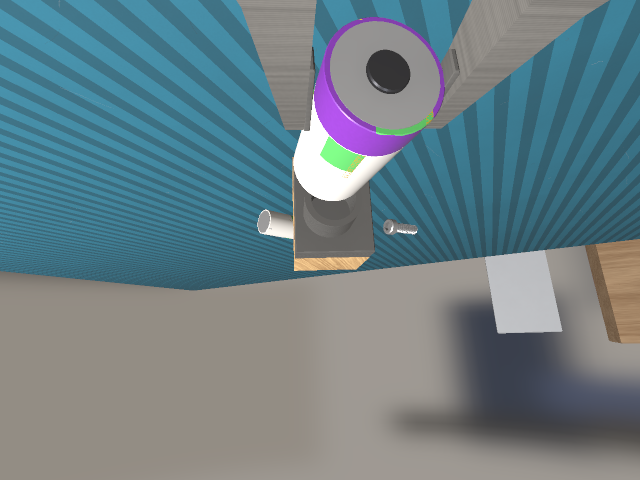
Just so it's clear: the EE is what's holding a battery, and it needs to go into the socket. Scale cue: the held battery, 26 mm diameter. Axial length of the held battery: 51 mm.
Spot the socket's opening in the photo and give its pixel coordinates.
(333, 198)

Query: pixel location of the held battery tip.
(330, 165)

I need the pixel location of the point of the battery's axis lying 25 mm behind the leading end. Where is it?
(351, 131)

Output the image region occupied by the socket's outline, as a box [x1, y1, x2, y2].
[311, 178, 356, 219]

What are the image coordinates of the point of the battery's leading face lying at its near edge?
(320, 199)

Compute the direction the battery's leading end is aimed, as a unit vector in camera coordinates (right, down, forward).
[-0.19, 0.15, 0.97]

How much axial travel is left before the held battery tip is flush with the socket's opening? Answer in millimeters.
76.5 mm

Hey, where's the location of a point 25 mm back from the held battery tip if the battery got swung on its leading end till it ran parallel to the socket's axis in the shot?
(341, 121)

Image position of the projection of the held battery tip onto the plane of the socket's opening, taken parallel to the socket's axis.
(315, 229)

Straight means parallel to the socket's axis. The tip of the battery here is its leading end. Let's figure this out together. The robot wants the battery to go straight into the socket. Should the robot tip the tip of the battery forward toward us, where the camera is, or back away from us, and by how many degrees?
Forward toward us, 5 degrees.

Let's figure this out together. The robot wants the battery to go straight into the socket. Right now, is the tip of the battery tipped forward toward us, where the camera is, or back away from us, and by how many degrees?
Back away from us, 5 degrees.

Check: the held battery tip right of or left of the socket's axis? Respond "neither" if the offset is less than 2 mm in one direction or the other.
Left

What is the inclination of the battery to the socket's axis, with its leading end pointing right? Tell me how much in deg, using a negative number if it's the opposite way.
-8

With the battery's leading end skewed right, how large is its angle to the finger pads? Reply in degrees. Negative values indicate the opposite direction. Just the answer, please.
-6

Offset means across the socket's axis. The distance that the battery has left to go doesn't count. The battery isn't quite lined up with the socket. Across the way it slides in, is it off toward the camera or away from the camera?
toward

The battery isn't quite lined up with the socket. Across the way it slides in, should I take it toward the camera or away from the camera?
away

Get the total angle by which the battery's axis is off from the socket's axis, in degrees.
9
